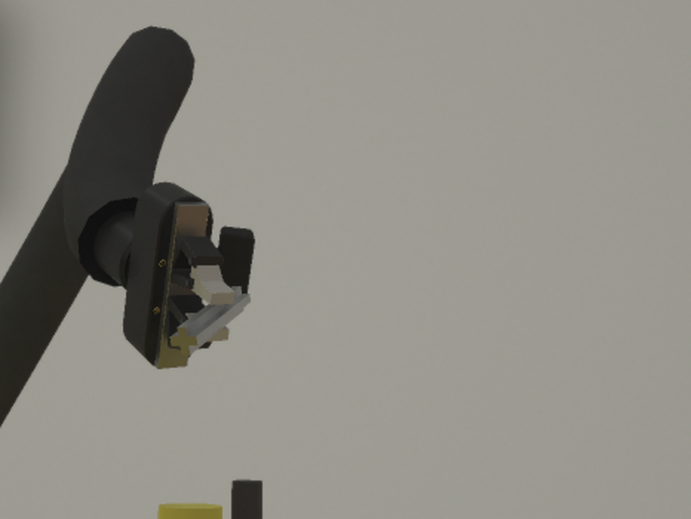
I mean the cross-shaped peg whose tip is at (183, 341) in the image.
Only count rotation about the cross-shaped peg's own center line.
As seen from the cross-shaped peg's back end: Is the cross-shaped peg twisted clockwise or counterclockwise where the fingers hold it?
clockwise
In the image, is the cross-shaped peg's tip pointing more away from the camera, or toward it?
toward
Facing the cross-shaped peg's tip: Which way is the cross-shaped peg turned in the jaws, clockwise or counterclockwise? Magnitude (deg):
counterclockwise, 17°
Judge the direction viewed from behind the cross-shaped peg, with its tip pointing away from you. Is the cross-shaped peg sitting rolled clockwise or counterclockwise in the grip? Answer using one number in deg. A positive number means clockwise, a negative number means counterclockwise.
17
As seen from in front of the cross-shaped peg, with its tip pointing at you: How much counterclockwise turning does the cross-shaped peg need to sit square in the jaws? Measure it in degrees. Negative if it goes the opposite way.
-17
